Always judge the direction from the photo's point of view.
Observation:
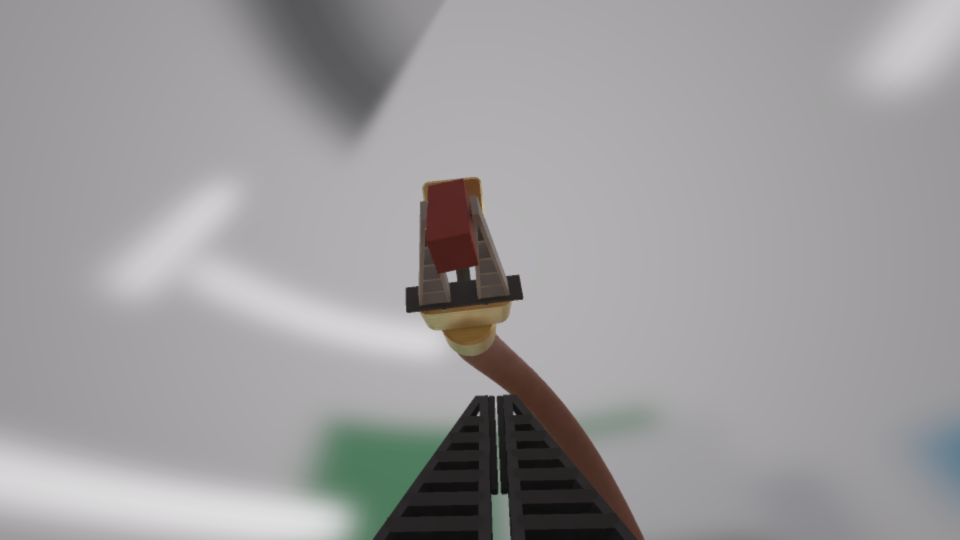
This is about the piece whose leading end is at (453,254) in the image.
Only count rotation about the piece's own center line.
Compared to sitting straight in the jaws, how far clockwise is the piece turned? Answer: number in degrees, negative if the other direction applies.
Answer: -7
